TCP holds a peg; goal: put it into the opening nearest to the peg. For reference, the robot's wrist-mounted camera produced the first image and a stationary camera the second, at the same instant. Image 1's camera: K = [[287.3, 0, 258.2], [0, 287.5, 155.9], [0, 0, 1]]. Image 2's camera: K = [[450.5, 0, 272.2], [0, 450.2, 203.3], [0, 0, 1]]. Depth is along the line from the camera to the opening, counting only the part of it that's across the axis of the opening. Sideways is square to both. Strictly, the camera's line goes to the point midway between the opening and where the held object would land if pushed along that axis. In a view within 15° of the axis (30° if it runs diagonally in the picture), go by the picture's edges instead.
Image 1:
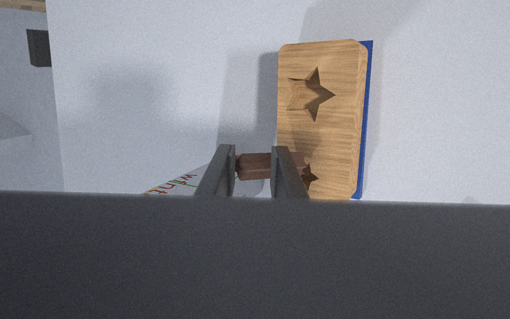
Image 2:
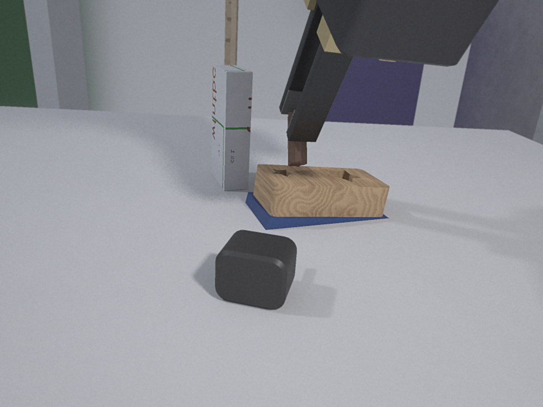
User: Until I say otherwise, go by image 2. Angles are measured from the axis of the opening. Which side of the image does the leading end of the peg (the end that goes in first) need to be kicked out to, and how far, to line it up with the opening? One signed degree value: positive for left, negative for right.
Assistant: 9°

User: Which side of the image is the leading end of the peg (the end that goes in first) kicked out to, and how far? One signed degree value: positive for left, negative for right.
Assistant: -9°

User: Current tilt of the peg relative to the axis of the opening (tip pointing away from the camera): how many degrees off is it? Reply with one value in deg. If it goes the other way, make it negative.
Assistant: -32

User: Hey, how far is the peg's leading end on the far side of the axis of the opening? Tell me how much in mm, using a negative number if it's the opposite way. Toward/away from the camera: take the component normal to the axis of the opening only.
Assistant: 3
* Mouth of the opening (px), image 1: (304, 176)
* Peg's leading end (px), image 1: (301, 162)
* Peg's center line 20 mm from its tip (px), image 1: (267, 164)
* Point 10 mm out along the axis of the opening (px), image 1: (297, 181)
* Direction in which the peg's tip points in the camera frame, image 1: [0.89, -0.03, 0.45]
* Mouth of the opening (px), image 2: (282, 172)
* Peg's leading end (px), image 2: (296, 164)
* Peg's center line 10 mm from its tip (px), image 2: (296, 150)
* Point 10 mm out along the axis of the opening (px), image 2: (285, 157)
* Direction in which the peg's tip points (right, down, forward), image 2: [0.00, 0.98, -0.21]
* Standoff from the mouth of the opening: 6 mm
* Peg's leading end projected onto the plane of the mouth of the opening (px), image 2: (295, 173)
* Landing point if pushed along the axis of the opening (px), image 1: (305, 160)
